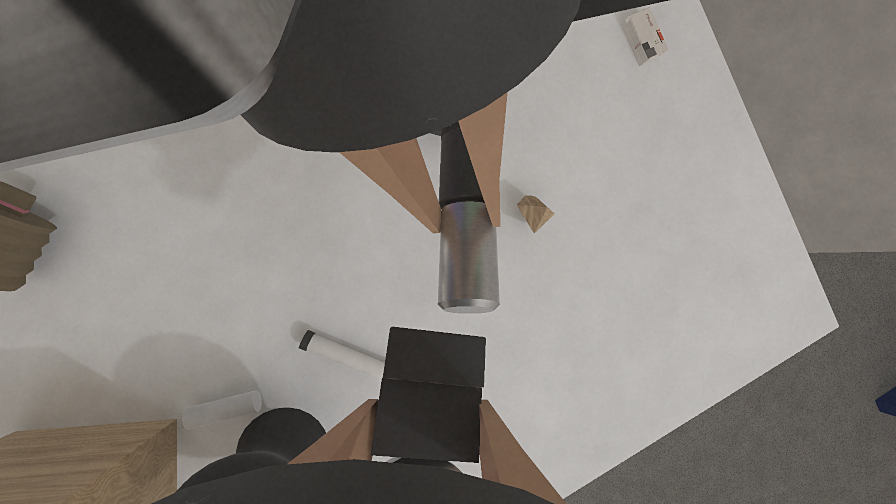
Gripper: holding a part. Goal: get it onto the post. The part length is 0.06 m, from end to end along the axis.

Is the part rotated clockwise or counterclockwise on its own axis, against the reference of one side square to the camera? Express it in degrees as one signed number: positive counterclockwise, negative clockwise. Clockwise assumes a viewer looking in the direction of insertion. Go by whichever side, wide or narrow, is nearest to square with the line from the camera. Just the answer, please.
-6.4
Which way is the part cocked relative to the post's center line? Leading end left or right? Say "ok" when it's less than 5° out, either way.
ok
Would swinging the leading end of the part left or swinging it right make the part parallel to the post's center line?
left
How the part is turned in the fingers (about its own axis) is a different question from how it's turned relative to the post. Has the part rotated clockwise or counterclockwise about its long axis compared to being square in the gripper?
clockwise
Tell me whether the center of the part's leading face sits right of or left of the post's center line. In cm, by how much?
left, 1.08 cm
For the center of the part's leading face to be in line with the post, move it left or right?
right
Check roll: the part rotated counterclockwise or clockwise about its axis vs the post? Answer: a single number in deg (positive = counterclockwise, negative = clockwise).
-12.9
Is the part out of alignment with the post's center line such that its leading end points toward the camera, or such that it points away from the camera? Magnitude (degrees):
toward, 3.8°
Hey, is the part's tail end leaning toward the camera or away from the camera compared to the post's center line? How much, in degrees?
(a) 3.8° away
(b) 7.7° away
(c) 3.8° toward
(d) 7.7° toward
a
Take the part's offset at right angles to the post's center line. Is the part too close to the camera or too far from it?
Too close
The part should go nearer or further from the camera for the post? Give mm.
Further, 10.7 mm.
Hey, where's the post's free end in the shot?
(468, 310)
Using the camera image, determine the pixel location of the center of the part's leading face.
(435, 336)
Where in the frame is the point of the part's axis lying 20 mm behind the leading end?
(428, 407)
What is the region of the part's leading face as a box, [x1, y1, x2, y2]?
[389, 325, 487, 345]
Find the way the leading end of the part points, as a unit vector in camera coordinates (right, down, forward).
[0.08, -0.92, 0.39]
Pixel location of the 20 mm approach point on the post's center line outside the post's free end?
(468, 369)
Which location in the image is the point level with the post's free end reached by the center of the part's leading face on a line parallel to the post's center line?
(436, 299)
